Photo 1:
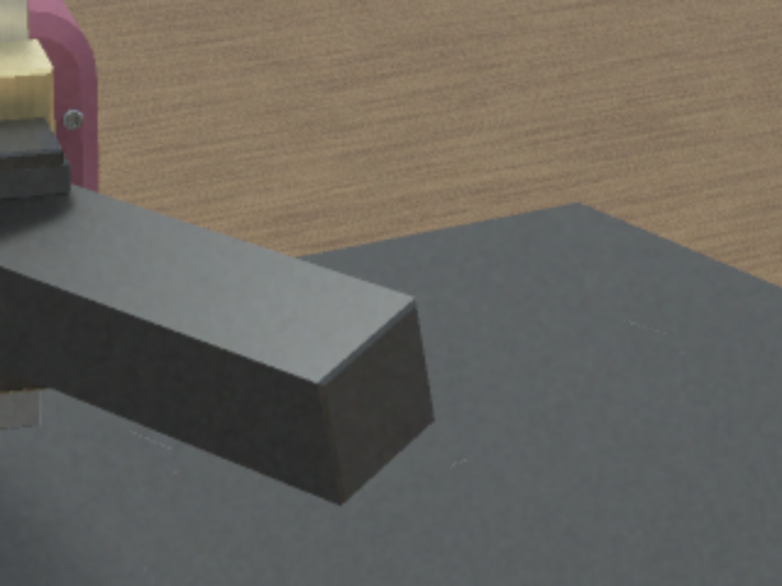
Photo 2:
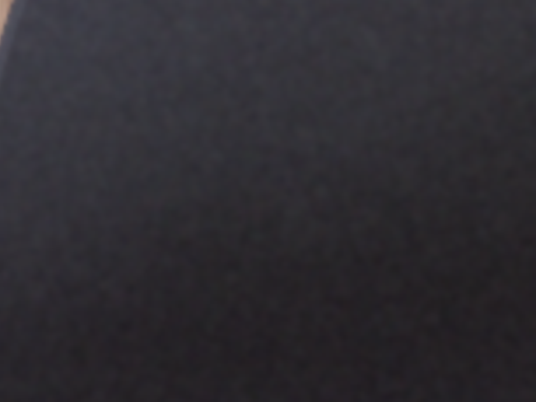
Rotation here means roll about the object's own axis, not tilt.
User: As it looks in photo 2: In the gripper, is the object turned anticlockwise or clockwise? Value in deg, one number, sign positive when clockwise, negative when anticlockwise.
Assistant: 15

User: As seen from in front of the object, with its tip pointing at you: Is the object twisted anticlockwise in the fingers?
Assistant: yes

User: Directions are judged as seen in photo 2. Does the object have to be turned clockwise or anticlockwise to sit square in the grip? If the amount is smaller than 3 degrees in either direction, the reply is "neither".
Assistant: anticlockwise
